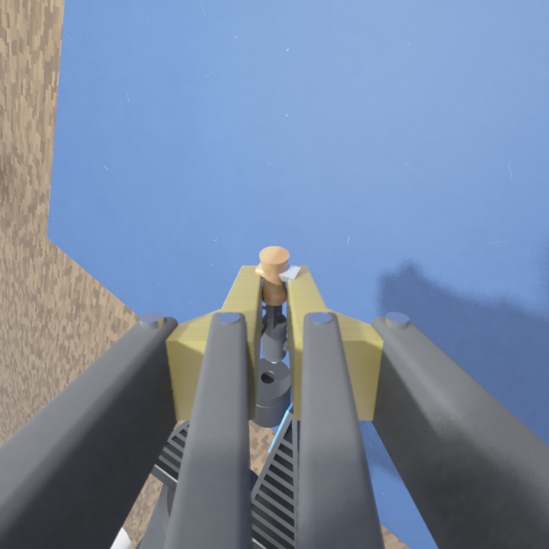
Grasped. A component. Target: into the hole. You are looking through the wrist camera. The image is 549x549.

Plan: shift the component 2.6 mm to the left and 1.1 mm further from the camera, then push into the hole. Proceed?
Yes. It's already straight, so go ahead.
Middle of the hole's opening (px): (268, 377)
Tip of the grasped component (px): (274, 360)
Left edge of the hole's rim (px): (261, 377)
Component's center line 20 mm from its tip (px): (274, 325)
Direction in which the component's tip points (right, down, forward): [0.00, 0.77, 0.64]
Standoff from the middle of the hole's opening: 13.1 mm
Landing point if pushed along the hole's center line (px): (274, 379)
